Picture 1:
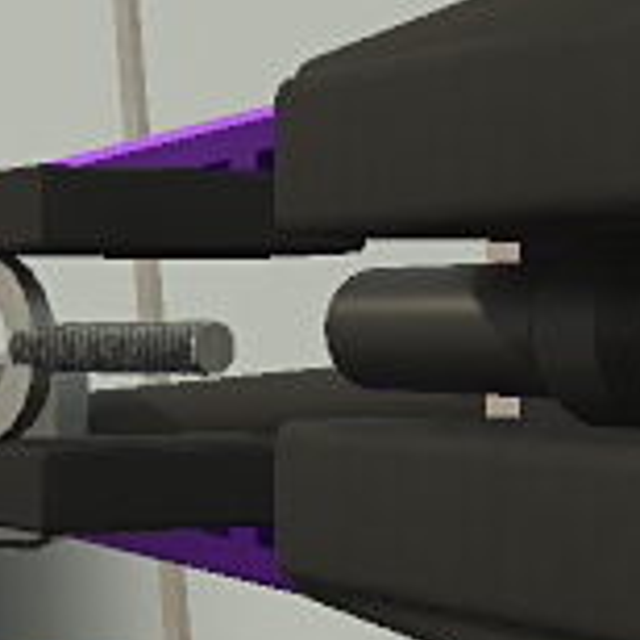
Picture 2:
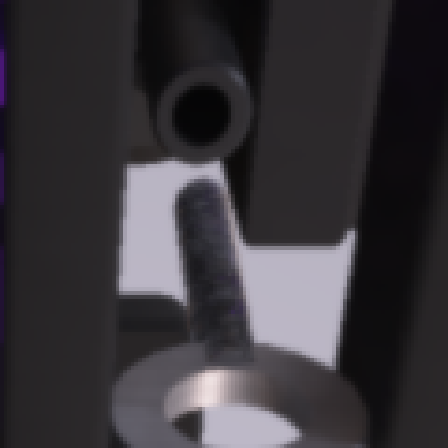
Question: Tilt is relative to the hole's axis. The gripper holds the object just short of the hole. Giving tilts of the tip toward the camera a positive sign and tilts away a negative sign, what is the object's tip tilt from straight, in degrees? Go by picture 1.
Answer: -5°

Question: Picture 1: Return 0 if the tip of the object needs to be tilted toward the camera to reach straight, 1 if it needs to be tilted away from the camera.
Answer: 0

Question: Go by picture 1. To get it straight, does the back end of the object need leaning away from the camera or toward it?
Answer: Away from the camera

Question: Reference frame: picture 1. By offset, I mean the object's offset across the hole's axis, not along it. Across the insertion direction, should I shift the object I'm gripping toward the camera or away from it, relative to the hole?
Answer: I should shift it away from the camera.

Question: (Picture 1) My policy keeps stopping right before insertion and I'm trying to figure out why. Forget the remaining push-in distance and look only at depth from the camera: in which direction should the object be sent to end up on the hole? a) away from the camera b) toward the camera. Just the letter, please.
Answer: a

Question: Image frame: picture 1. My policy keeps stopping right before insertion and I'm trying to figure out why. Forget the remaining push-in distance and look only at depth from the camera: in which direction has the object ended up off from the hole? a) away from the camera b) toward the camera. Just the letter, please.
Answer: b

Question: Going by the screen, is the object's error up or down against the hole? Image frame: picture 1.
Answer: The error is down on the screen.

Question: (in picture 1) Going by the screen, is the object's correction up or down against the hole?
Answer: The correction is up on the screen.

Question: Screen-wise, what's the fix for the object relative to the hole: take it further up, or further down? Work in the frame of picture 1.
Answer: Take it further up on the screen.
